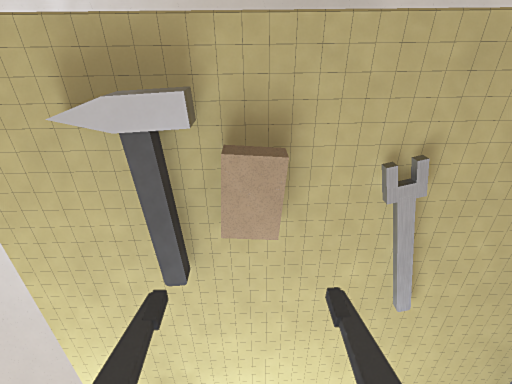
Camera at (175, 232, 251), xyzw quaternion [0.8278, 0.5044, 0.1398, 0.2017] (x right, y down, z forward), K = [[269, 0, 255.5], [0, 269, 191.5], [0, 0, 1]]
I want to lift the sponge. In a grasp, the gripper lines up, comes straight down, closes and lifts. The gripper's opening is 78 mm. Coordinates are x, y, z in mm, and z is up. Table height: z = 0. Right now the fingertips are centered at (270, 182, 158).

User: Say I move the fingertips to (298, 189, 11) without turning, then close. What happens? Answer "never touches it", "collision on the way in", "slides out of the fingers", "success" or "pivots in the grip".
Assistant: collision on the way in
